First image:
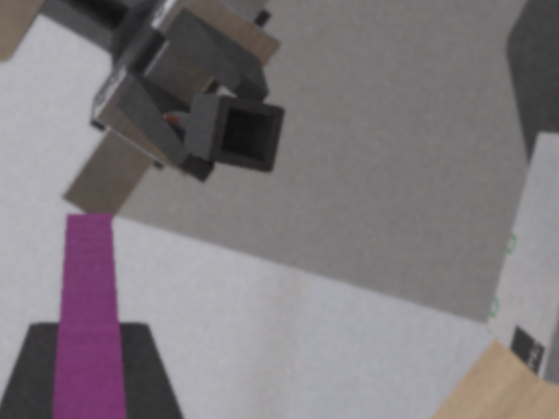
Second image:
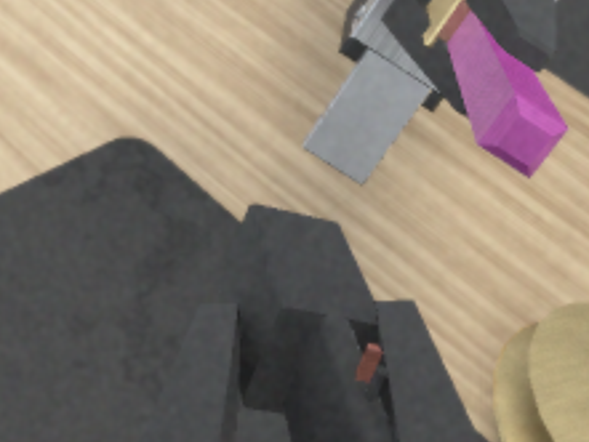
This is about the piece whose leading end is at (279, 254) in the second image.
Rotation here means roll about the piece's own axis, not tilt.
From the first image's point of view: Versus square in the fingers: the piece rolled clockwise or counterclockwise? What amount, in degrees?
Counterclockwise, 22°

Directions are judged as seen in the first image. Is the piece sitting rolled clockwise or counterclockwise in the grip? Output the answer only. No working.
Counterclockwise
